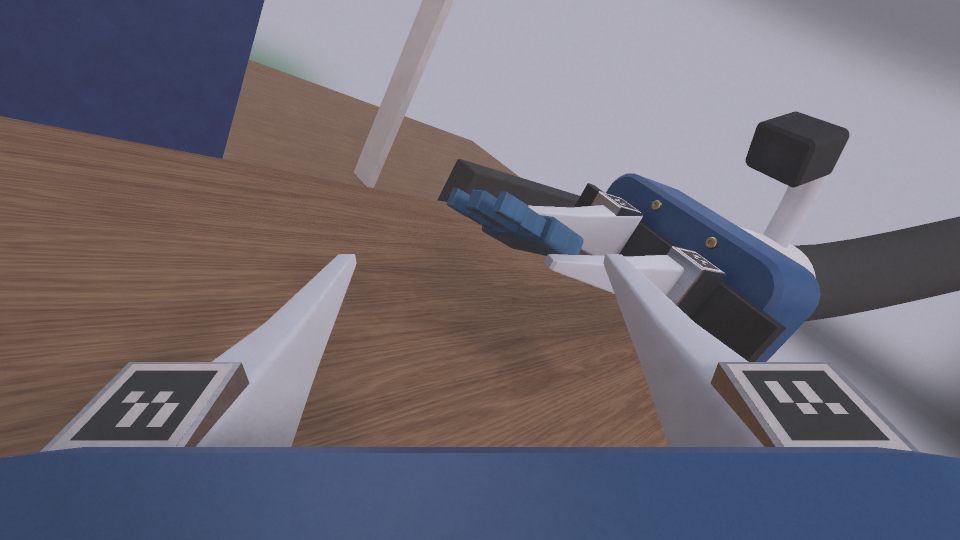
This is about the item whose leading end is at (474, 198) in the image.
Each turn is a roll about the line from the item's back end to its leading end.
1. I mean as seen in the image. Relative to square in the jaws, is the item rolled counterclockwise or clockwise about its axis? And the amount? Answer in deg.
Counterclockwise, 26°

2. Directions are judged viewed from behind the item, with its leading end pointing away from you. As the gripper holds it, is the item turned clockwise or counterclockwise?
Clockwise

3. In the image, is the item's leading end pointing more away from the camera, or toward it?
Toward
